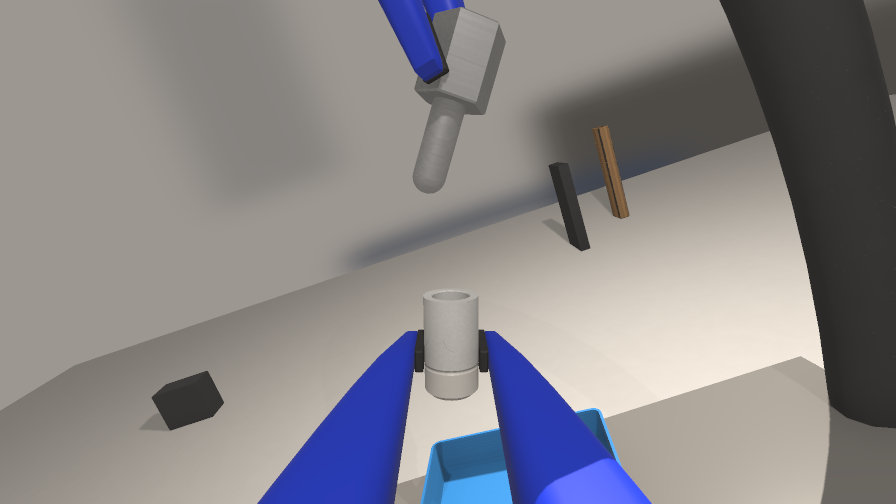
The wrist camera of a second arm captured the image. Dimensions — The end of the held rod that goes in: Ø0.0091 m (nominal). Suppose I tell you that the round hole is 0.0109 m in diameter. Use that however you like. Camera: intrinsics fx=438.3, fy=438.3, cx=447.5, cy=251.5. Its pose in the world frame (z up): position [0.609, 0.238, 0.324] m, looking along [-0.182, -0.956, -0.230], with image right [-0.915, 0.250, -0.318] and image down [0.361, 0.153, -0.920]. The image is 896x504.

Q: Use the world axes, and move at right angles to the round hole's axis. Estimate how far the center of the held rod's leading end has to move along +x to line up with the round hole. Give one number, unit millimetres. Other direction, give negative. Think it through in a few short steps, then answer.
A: Move right ≈ 6.8 mm, along [-0.92, 0.23, -0.31]
Move farther from the camera ≈ 2.5 mm, along [-0.21, -0.97, -0.07]
x: 6.8 × -0.92 + 2.5 × -0.21 = -6.8 mm
=> -6.8
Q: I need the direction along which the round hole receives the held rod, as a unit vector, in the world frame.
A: [0.32, 0.00, -0.95]
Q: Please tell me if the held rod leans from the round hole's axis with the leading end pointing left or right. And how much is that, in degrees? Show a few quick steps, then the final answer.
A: Leading end at x=424, y=192
30 mm back along its center line: x=455, y=84
If it were straight, that would be at x=422, y=77
The difference has a component of 32.8 px right
At about 3.78 px/mm, that's 32.8 / 3.78 = 8.7 mm
Its tail end leans asin(8.7 / 30) = 17° that way, so its leading end points left
=> 17° left
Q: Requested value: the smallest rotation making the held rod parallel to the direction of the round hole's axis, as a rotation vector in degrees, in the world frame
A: [0, 17, 0]
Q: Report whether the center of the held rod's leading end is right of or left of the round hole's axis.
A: Left
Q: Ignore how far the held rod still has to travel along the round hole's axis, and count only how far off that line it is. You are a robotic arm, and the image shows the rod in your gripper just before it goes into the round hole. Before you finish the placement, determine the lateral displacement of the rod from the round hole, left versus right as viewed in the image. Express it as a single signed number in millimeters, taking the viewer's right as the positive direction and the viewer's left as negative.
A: -6.8 mm
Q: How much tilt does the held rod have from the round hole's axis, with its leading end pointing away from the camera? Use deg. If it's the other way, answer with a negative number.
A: -4
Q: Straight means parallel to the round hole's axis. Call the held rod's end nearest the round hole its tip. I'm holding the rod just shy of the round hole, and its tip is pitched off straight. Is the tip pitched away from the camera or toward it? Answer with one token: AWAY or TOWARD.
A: TOWARD
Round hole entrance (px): x=450, y=295
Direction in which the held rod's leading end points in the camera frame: [-0.28, 0.96, 0.08]
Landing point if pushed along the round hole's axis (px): x=426, y=297
